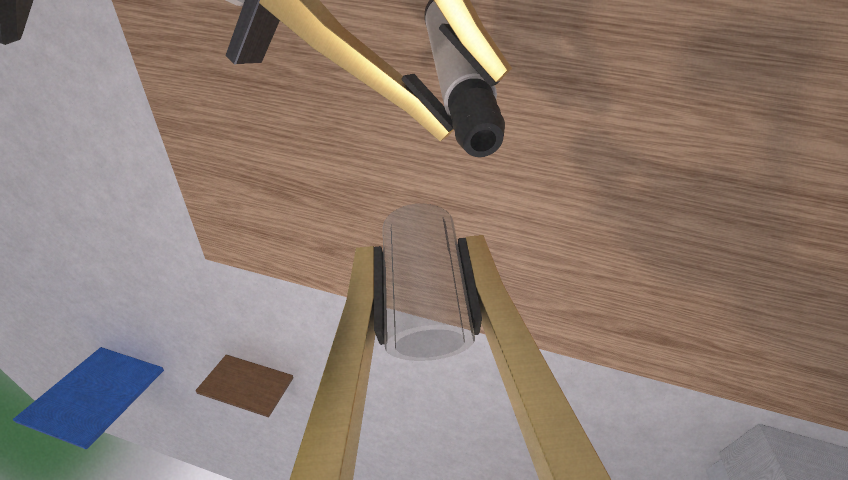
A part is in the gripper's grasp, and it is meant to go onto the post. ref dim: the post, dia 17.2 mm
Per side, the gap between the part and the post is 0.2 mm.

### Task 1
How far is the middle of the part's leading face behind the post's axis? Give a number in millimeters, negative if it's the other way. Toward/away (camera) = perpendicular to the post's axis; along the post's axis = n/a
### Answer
9
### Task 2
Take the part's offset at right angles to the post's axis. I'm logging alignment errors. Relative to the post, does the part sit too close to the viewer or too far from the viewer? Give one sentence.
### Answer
It sits too far from the viewer.
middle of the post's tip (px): (483, 141)
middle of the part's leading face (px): (418, 227)
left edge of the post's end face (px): (463, 145)
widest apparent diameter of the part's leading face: 71 px
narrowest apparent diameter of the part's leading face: 46 px
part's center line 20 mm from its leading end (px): (423, 281)
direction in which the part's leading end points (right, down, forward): [-0.09, -0.78, 0.62]
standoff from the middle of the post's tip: 24 mm
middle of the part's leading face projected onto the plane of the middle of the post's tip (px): (413, 178)
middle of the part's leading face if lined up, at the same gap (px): (498, 190)
